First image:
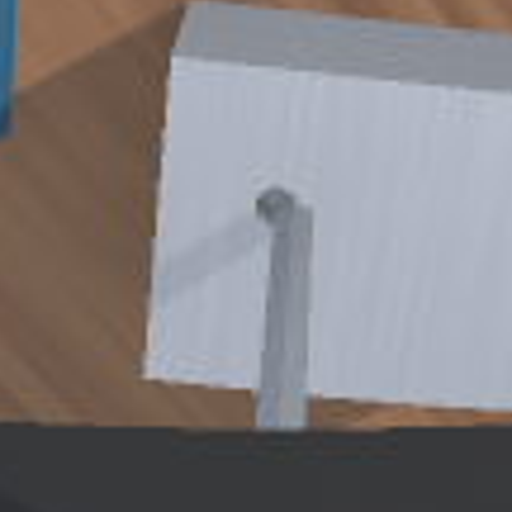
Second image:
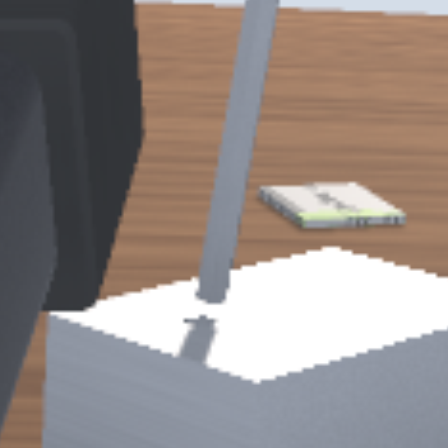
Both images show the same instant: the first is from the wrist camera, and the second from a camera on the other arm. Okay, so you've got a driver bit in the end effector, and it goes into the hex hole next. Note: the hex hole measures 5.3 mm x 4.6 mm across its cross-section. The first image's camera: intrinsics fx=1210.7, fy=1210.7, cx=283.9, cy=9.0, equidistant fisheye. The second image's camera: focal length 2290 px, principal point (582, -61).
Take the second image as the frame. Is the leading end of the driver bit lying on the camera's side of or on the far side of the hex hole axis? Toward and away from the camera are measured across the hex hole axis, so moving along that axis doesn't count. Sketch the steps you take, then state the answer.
The second image: tip at (211, 298), hex hole at (199, 320)
The first image: tip at (293, 217), hex hole at (276, 206)
Let g be the gap along the axis, d the offset away from the second image's camera, and s the offset to the right in the second image
s ≈ 1.4 mm
In the second image it looks 3.2 mm out along the axis: 0.96 g + 0.28 d = 3.2
In the first image it looks 2.1 mm across the axis (right is positive): 0.77 d + 0.64 s = 2.1
Solving: g = 2.9 mm, d = 1.6 mm
Answer: Far side
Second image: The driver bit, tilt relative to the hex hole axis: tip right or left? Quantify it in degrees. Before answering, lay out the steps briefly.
Tip at (211, 298)
30 mm back along its center line: (244, 106)
If it were straight, that would be at (221, 96)
The difference has a component of 23.5 px right
At about 7.09 px/mm, that's 23.5 / 7.09 = 3.3 mm
Its back end leans asin(3.3 / 30) = 6° that way, so its tip points left
Answer: Left, 6°
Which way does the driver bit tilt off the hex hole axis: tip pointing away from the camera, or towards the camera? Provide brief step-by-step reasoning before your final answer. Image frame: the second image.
If it were straight, the driver bit would be seen about 74° from end-on
It's seen about 66° from end-on
Its back end leans 74 - 66 = 8° towards the camera, so its tip points away from the camera
Answer: Away
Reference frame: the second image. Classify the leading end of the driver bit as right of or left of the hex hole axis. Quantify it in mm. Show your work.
Tip at (211, 298), hex hole at (199, 320)
Gap along the axis ≈ 2.9 mm
Pushed straight in, it lands at (210, 318)
Its miss has a component of 10.0 px right
Scale that way ≈ 7.0 px/mm
Offset = 10.0 / 7.0 = 1.4 mm
Answer: Right, 1.4 mm
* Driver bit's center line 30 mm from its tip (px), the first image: (282, 392)
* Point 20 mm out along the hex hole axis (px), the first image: (274, 282)
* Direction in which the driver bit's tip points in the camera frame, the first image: [0.04, -0.40, 0.91]
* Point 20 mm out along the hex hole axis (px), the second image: (206, 186)
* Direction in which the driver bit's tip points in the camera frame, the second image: [-0.20, 0.95, 0.24]
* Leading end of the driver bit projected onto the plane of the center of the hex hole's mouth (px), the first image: (293, 208)
